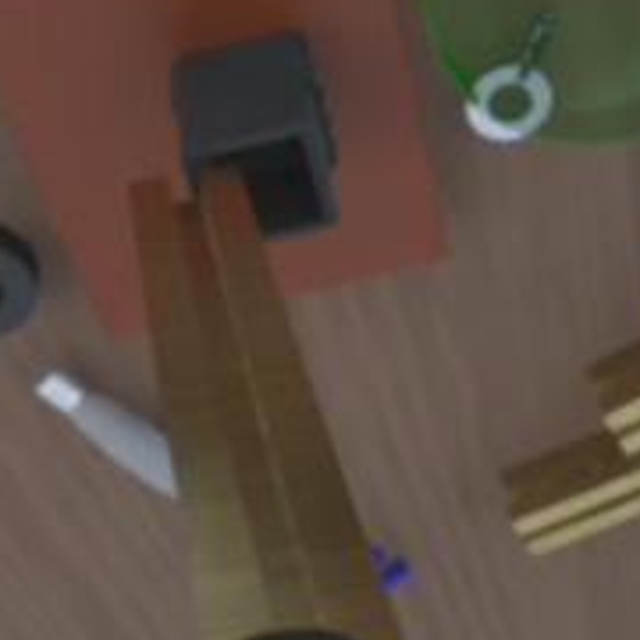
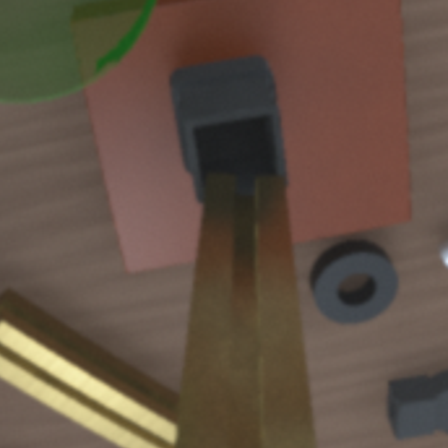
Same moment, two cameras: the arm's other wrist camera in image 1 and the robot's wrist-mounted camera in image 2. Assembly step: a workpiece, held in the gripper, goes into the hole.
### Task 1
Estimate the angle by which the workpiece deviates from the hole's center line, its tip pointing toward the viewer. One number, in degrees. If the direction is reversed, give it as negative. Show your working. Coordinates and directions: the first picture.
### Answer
Tip at (188, 221)
50 mm back along its center line: (227, 382)
If it were straight, that would be at (192, 422)
The difference has a component of 33.6 px toward the viewer
At about 4.69 px/mm, that's 33.6 / 4.69 = 7.2 mm
Its rear end leans asin(7.2 / 50) = 8° that way, so its tip points away from the viewer
Final answer: -8

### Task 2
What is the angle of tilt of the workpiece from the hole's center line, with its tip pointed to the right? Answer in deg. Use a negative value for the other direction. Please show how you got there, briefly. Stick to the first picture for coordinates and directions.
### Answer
Tip at (188, 221)
50 mm back along its center line: (227, 382)
If it were straight, that would be at (192, 422)
The difference has a component of 38.0 px to the right
At about 6.7 px/mm, that's 38.0 / 6.7 = 5.7 mm
Its rear end leans asin(5.7 / 50) = 7° that way, so its tip points to the left
Final answer: -7

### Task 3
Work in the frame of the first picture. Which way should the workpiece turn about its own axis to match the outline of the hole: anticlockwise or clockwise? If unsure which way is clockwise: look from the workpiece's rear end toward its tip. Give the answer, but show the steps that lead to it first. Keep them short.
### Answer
Across its tip, its midline runs from (134, 230) to (242, 212)
Matched to the hole, that would run from (137, 238) to (240, 204)
So it's rolled about 10° clockwise
Final answer: anticlockwise

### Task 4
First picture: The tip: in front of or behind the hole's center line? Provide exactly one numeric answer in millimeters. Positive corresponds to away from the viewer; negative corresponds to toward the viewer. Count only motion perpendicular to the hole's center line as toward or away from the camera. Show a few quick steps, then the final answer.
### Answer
The first picture: tip at (188, 221), hole at (260, 191)
The second picture: tip at (244, 210), hole at (237, 156)
Let g be the gap along the axis, d the offset away from the first picture's camera, and s the offset to the right in the first picture
s ≈ -13.5 mm
In the first picture it looks 4.2 mm out along the axis: 0.58 g + 0.81 d + 0.04 s = 4.2
In the second picture it looks -1.9 mm across the axis (right is positive): 0.94 d + 0.34 s = -1.9
Solving: g = 4.2 mm, d = 2.9 mm
Final answer: 2.9

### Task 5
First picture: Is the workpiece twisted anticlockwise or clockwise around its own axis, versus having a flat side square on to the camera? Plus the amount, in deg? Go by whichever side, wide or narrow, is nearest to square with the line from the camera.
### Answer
4 deg clockwise
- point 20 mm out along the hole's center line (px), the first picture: (267, 259)
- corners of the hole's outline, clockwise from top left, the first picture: (191, 161), (301, 133), (326, 220), (223, 245)
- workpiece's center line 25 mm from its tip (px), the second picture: (243, 251)
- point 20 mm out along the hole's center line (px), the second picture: (247, 193)
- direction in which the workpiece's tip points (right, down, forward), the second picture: [-0.09, -0.30, 0.95]
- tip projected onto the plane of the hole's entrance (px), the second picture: (242, 202)
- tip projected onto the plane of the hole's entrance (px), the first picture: (188, 207)

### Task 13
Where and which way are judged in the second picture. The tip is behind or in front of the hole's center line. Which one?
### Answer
behind

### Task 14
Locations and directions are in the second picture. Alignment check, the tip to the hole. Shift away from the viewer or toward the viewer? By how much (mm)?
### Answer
13.7 mm toward
